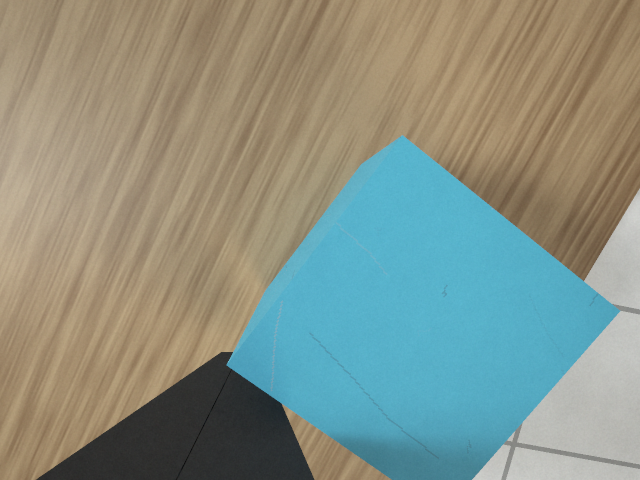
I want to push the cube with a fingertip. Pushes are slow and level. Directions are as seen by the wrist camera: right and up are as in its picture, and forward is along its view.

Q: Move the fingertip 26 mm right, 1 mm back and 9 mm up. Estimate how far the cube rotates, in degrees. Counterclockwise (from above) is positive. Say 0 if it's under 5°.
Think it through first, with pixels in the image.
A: The push goes from [242, 368] to [343, 334].
In the image, it goes mostly right.
The center of mass is at [392, 297]. Projected to the push's height, it's at [382, 285].
The push's line passes below the center of mass.
Pushing right, below the center of mass, turns it counterclockwise.
Answer: 23

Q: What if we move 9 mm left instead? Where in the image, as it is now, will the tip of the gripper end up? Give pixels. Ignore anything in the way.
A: [206, 368]

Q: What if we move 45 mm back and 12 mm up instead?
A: [163, 403]

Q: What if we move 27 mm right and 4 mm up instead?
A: [347, 354]

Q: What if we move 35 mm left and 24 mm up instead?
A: [109, 277]

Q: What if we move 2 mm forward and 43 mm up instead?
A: [244, 205]
